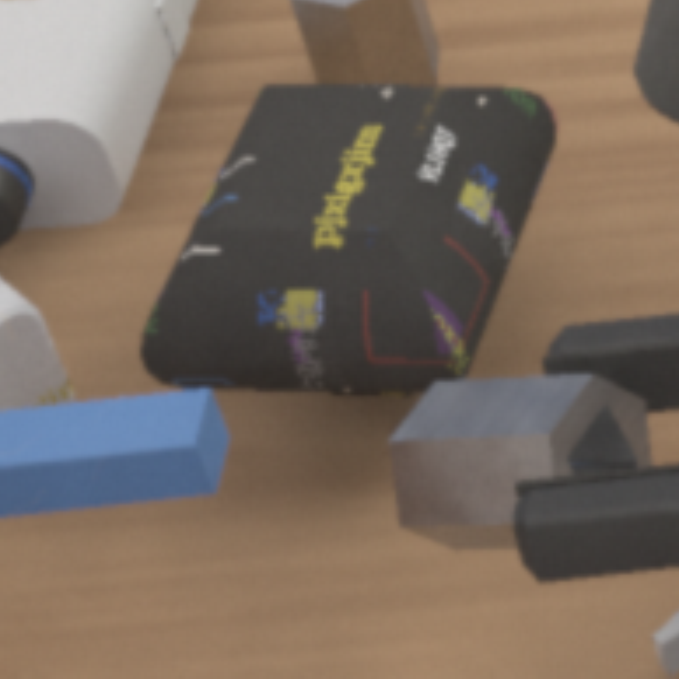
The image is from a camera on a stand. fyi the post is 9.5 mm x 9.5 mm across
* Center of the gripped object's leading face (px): (443, 466)
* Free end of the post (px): (212, 441)
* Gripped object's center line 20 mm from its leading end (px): (570, 461)
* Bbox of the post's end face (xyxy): [194, 385, 229, 496]
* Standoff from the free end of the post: 26.2 mm
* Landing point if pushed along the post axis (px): (230, 489)
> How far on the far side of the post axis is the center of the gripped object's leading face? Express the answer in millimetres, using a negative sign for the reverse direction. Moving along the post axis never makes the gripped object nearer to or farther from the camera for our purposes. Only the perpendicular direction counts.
6.1
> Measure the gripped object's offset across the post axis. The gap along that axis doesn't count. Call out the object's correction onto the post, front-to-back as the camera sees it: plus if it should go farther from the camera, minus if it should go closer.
-6.1 mm
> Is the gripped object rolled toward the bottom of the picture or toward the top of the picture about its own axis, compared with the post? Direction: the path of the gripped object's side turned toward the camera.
Up
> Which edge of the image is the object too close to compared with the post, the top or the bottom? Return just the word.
bottom
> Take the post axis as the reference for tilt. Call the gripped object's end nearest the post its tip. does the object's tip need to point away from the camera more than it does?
no
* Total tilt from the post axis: 28°
